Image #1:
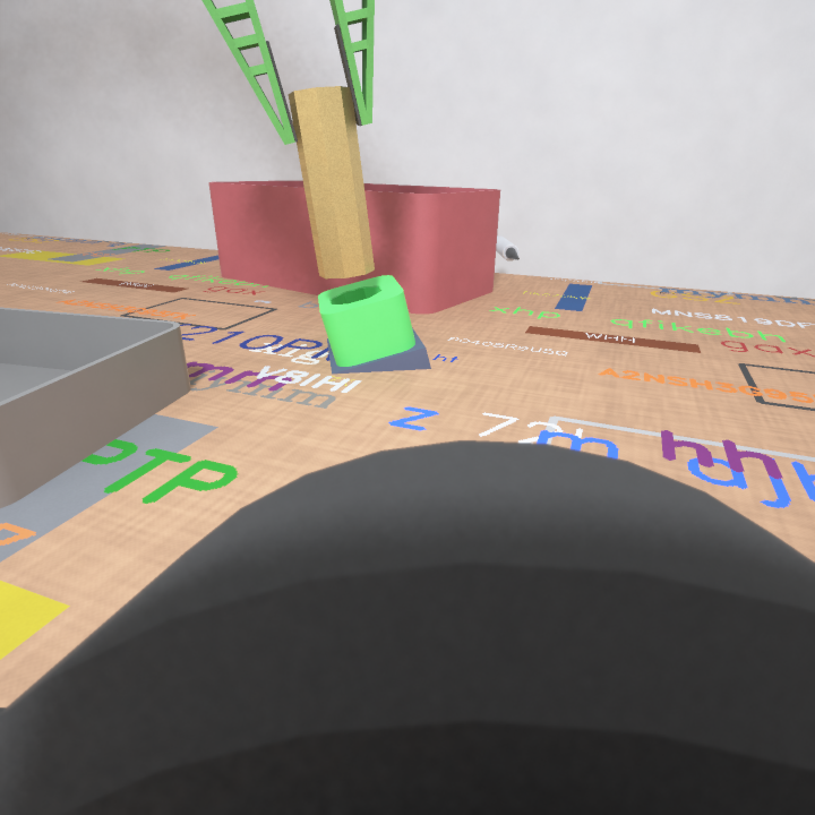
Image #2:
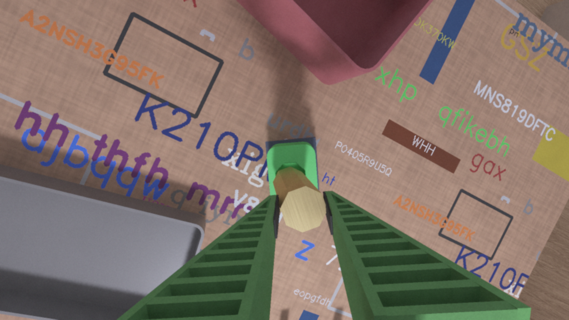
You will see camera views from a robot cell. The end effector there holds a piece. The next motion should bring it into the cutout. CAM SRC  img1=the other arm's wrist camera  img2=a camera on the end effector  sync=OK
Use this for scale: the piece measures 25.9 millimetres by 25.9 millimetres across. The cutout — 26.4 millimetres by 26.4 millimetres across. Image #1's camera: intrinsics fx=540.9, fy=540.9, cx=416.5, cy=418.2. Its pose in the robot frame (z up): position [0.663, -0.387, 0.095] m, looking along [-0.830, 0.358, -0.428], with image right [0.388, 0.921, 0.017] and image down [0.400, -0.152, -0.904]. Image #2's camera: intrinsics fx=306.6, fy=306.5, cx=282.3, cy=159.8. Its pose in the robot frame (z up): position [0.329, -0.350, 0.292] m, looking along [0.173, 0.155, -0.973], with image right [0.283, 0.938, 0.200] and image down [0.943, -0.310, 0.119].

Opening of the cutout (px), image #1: [355, 294]
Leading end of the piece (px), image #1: [347, 272]
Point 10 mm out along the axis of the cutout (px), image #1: [350, 275]
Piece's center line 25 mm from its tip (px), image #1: [339, 220]
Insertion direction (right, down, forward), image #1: [0.22, 0.86, 0.46]
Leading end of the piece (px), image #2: [289, 182]
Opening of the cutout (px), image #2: [290, 177]
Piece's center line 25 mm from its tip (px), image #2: [292, 189]
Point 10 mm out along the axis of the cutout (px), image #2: [290, 180]
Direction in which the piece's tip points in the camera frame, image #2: [-0.09, -0.12, 0.99]
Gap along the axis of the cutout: 12.3 mm
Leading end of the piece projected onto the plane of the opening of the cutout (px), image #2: [289, 179]
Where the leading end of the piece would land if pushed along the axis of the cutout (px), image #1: [353, 296]
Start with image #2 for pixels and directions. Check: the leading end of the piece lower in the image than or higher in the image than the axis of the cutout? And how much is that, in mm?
1.8 mm lower
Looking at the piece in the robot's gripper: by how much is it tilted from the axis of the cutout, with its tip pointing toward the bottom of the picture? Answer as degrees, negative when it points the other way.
+1.0
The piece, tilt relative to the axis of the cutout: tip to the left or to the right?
Left
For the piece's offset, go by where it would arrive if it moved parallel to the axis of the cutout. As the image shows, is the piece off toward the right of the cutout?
No
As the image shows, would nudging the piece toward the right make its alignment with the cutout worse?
No
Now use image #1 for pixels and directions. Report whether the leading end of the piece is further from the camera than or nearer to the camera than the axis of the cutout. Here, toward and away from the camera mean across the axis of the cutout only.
Nearer
